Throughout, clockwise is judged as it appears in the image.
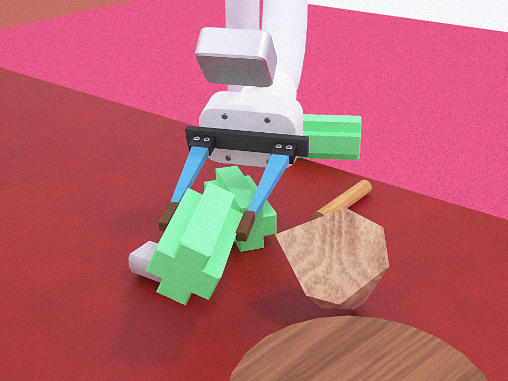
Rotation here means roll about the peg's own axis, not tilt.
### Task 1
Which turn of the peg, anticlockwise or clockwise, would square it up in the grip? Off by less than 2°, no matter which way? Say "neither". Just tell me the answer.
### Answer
anticlockwise
